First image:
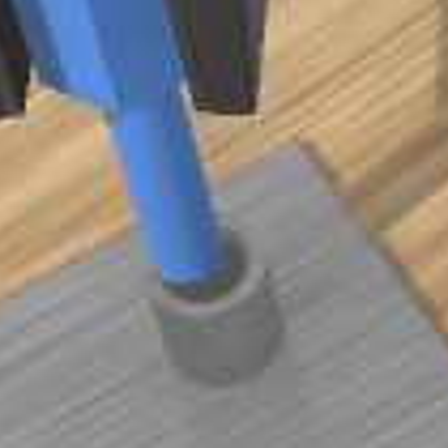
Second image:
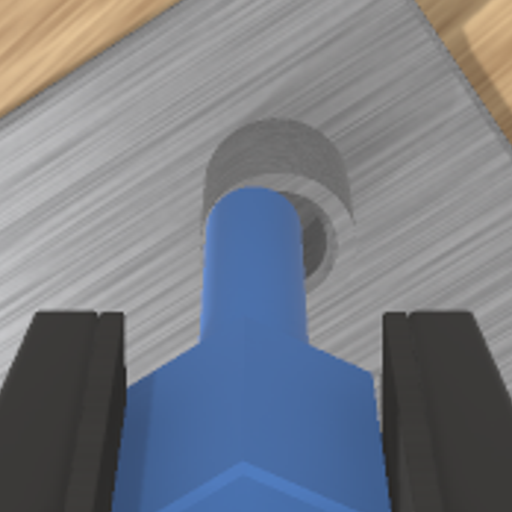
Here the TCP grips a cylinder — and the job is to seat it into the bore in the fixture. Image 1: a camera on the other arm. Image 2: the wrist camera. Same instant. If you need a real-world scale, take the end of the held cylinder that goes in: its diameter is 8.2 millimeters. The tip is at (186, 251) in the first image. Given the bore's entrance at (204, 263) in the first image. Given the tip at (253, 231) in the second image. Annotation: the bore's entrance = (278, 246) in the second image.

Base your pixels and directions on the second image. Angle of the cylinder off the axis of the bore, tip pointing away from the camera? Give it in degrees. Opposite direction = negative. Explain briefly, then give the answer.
If it were straight, the cylinder would be seen about 22° from end-on
It's seen about 22° from end-on
Its tail end leans 22 - 22 = 0°
So: 0
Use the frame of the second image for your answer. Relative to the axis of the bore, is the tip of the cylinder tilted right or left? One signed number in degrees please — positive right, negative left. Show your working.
Tip at (253, 231)
30 mm back along its center line: (253, 390)
If it were straight, that would be at (253, 390)
The difference has a component of 0.0 px left
At about 14.19 px/mm, that's 0.0 / 14.19 = 0.0 mm
Its tail end leans asin(0.0 / 30) = 0° that way
So: 0
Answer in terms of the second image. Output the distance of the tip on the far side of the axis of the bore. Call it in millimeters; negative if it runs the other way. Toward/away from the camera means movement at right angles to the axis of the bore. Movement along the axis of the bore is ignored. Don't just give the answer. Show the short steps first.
The second image: tip at (253, 231), bore at (278, 246)
The first image: tip at (186, 251), bore at (204, 263)
Let g be the gap along the axis, d the offset away from the second image's camera, and s the offset to the right in the second image
s ≈ -2.1 mm
In the second image it looks -1.4 mm out along the axis: 0.38 g + 0.92 d + 0.02 s = -1.4
In the first image it looks 1.8 mm out along the axis: 0.57 g - 0.79 d - 0.25 s = 1.8
Solving: g = 0.1 mm, d = -1.5 mm
So: -1.5
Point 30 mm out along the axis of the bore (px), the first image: (158, 98)
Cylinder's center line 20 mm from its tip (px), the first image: (155, 144)
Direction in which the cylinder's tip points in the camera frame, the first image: [0.08, 0.64, 0.77]
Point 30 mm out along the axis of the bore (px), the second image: (283, 409)
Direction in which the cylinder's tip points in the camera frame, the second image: [0.00, -0.31, 0.95]
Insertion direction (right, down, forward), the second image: [0.00, -0.31, 0.95]
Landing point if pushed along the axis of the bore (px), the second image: (253, 230)
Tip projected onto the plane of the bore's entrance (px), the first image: (186, 252)
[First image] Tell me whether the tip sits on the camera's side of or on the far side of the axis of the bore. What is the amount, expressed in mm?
2.1 mm to the far side
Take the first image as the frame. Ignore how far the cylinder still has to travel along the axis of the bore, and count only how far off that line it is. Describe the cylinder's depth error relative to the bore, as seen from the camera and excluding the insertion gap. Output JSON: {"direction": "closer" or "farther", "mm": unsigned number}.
{"direction": "farther", "mm": 2.1}
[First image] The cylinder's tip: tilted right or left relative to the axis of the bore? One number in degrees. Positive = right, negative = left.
0
